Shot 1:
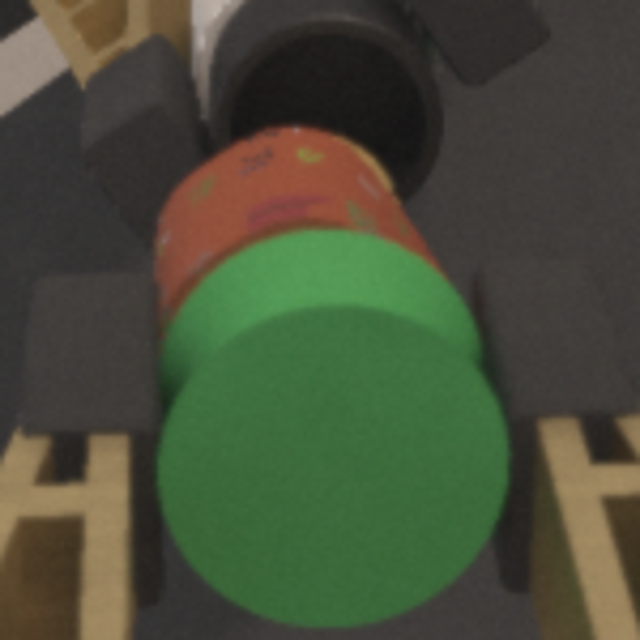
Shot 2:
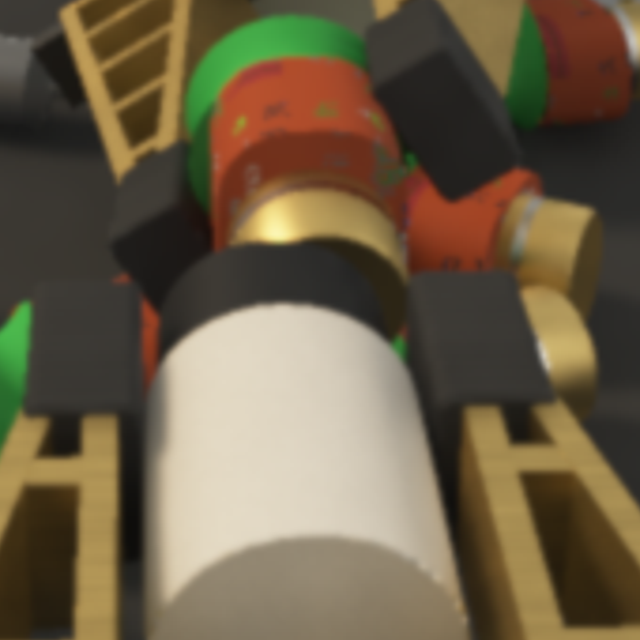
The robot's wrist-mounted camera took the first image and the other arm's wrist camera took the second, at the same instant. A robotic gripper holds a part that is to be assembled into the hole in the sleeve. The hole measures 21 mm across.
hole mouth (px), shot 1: x=328, y=127
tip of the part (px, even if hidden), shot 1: x=298, y=221
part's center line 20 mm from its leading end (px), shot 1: x=313, y=321
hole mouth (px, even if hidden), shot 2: x=270, y=332
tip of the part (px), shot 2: x=322, y=307
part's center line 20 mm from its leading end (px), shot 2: x=306, y=206
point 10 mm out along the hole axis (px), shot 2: x=263, y=276
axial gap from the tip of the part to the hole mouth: 8 mm
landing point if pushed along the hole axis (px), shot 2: x=330, y=356
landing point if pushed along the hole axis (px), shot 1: x=293, y=184

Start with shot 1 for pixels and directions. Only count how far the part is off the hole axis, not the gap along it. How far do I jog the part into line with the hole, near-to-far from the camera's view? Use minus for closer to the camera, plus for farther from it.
-6 mm

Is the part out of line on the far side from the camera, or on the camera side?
On the far side from the camera, 6 mm.

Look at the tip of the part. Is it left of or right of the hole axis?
left

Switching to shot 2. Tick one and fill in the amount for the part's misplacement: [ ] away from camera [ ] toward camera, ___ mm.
Away from camera, 4 mm

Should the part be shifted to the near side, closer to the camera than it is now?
Yes
